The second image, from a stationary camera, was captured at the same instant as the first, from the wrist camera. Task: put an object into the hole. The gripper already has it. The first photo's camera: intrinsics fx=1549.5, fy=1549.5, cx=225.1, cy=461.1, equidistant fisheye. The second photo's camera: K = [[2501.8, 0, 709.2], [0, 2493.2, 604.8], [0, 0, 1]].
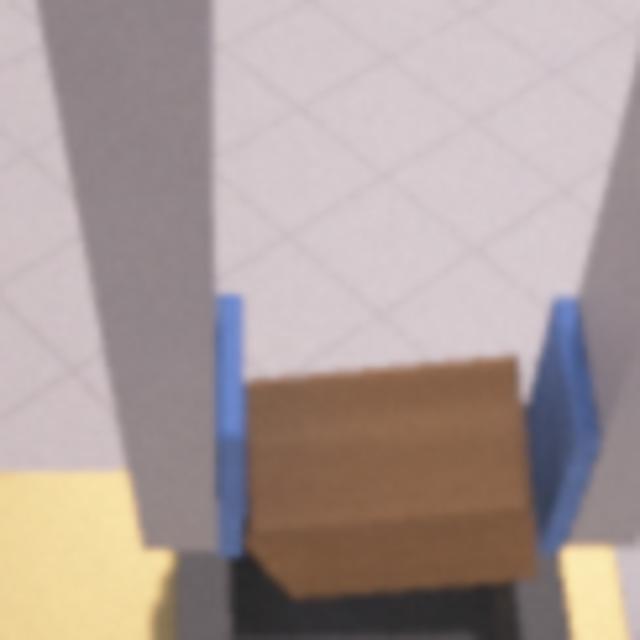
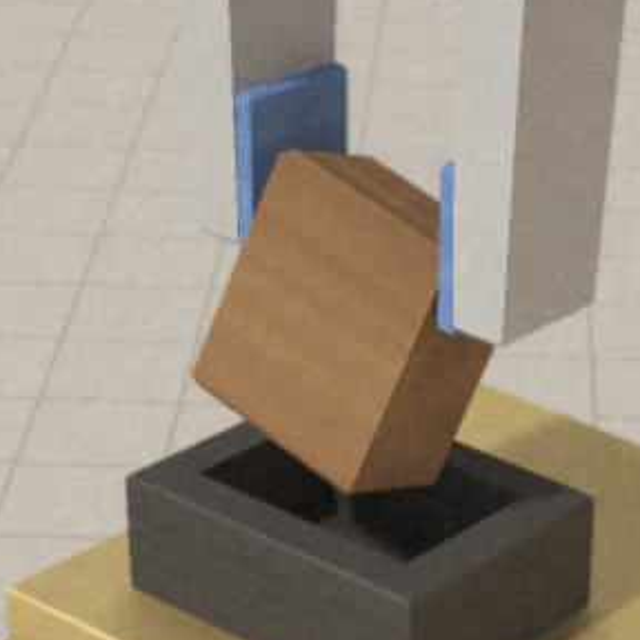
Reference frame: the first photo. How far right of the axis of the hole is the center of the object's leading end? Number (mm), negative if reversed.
2.7
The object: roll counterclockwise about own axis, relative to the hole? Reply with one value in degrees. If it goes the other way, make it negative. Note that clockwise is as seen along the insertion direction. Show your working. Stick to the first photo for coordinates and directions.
Across its leading end, its midline runs from x=301, y=528 to x=522, y=509
Matched to the hole, that would run from x=301, y=530 to x=522, y=507
So it's rolled about 1° clockwise
Final answer: -1
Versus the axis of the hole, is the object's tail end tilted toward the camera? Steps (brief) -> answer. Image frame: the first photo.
Leading end at x=411, y=519
20 mm back along its center line: x=391, y=471
If it were straight, that would be at x=432, y=405
The difference has a component of 62.7 px toward the camera
At about 8.82 px/mm, that's 62.7 / 8.82 = 7.1 mm
Its tail end leans asin(7.1 / 20) = 21° that way, so its leading end points away from the camera
Final answer: yes
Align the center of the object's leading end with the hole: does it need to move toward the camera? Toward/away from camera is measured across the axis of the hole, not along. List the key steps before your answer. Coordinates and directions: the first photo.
The first photo: leading end at x=411, y=519, hole at x=373, y=585
The second photo: leading end at x=310, y=436, hole at x=361, y=484
Let g be the gap along the axis, d the offset away from the first photo's camera, and s the offset to the right in the first photo
s ≈ 2.7 mm
In the first photo it looks 7.4 mm out along the axis: 0.5 g + 0.87 d - 0.01 s = 7.4
In the second photo it looks 5.3 mm out along the axis: 0.88 g - 0.27 d + 0.39 s = 5.3
Solving: g = 6.3 mm, d = 4.9 mm
Final answer: yes
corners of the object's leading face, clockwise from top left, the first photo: x=298, y=468, x=517, y=449, x=527, y=571, x=304, y=589
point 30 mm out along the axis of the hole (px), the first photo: x=400, y=420
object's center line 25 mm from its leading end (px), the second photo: x=394, y=236
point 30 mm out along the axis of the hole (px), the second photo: x=361, y=237
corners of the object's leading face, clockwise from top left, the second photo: x=199, y=386, x=277, y=383, x=420, y=487, x=345, y=494
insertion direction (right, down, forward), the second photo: [-0.07, 0.85, 0.51]
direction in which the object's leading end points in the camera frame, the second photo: [-0.42, 0.84, 0.35]
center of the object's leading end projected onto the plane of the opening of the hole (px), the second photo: x=310, y=487
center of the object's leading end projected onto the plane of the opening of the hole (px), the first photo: x=405, y=550
